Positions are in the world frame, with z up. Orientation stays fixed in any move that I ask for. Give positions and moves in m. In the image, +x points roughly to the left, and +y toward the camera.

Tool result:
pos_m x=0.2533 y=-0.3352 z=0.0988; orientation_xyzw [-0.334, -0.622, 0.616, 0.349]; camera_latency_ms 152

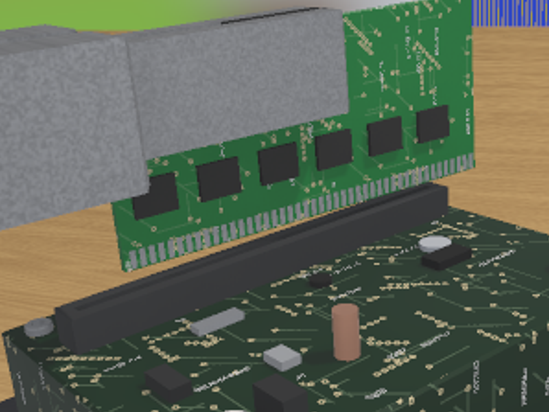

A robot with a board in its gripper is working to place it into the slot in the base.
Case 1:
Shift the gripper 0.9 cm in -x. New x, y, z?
x=0.2443 y=-0.3352 z=0.0988
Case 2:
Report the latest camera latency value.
152 ms
